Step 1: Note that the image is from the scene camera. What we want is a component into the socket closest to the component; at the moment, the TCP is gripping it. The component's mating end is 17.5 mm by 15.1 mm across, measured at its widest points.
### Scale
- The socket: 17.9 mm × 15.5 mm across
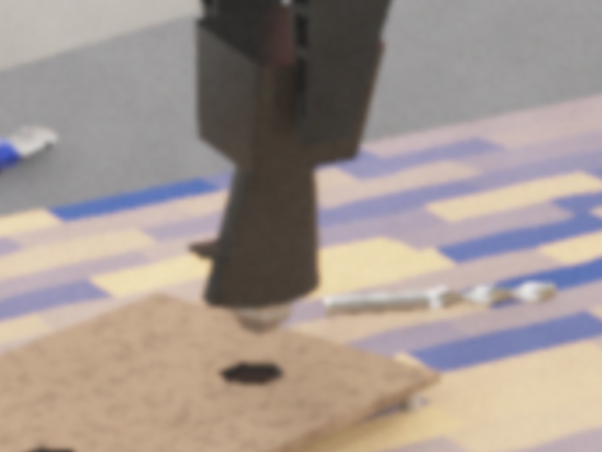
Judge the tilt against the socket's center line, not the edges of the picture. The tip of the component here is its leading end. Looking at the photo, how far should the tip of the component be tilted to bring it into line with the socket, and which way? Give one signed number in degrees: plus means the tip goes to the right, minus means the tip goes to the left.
6.5°
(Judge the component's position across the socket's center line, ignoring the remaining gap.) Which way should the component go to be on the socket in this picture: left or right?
left
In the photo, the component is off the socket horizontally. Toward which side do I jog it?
The left side
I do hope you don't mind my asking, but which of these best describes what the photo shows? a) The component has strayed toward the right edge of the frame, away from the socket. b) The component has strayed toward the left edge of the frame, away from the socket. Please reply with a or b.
a
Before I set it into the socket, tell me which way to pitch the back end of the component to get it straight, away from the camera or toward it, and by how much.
Away from the camera by 6.6°
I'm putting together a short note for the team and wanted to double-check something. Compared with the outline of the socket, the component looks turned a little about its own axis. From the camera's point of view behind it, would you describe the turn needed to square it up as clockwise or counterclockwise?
Counterclockwise
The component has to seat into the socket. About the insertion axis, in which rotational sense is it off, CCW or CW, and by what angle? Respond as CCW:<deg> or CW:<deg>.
CW:15.2
